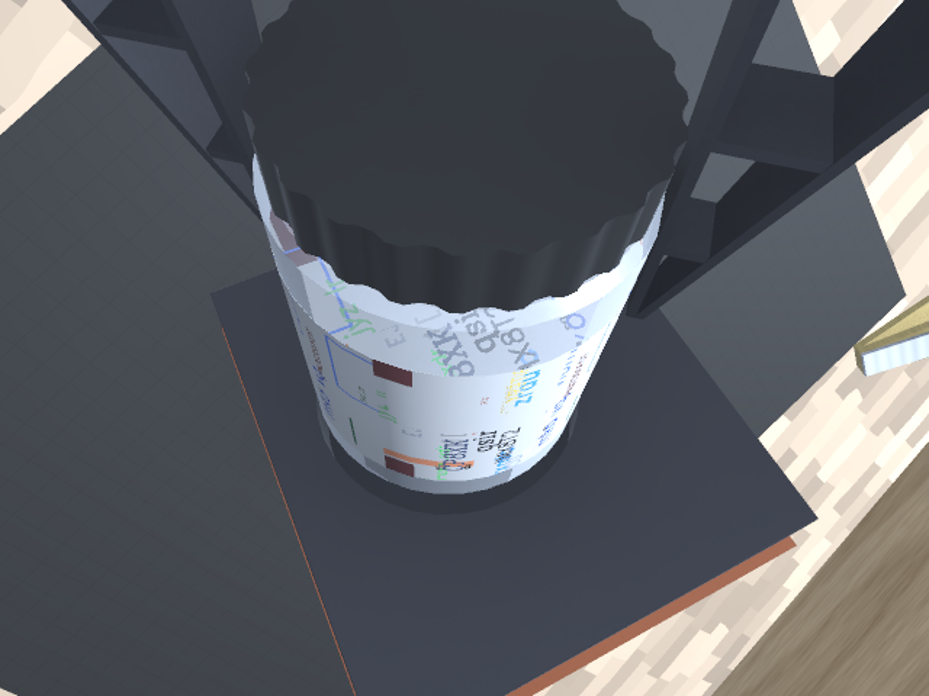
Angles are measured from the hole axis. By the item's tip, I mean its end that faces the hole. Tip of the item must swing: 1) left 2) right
2
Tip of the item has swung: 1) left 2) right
1
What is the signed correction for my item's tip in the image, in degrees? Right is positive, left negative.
4°
